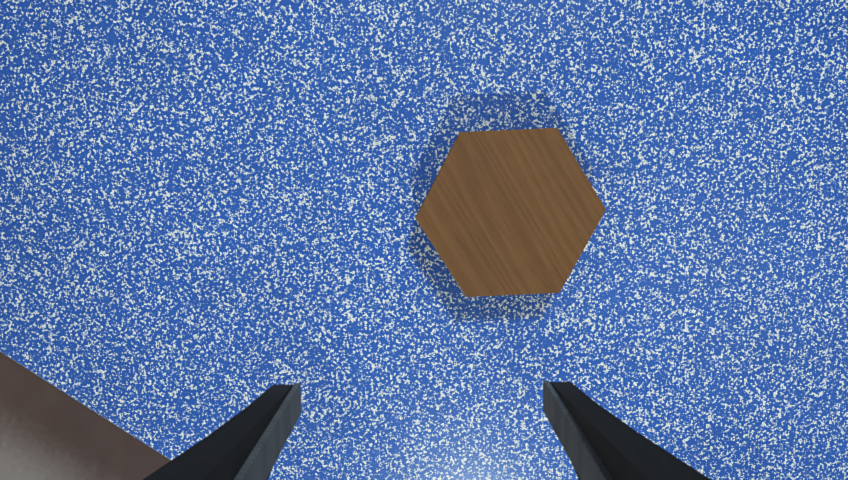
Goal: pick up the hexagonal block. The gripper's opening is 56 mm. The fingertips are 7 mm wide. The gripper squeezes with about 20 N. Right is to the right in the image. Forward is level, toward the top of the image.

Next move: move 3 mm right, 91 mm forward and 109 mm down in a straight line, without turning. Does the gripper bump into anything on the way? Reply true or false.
false
